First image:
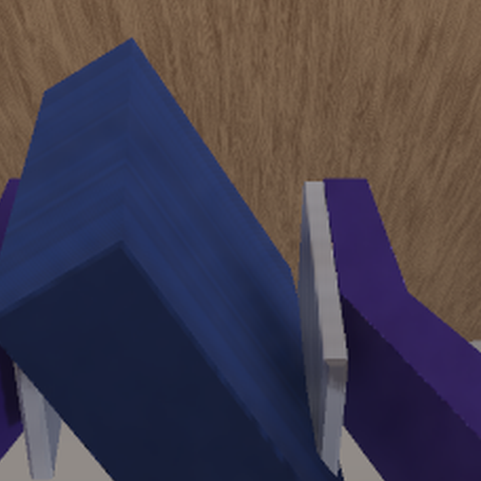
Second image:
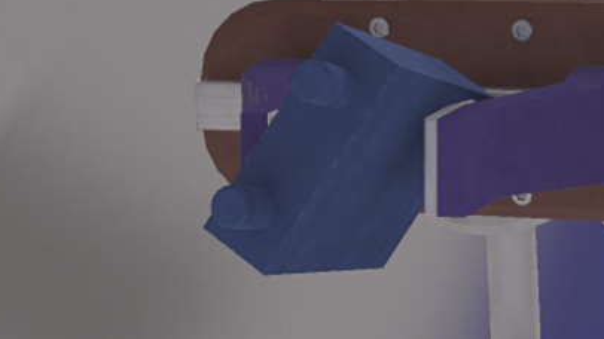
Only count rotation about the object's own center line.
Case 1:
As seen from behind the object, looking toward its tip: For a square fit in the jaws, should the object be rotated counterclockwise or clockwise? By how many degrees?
Clockwise, 31.7°
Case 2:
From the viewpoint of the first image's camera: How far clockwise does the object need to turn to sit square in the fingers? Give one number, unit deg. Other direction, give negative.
31.7
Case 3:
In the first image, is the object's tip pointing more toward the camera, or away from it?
Away
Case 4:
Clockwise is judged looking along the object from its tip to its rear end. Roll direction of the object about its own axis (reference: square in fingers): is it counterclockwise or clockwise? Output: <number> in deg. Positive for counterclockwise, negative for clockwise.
-31.7
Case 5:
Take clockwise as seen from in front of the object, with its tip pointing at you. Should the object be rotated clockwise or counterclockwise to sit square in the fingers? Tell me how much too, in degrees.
Counterclockwise, 31.7°
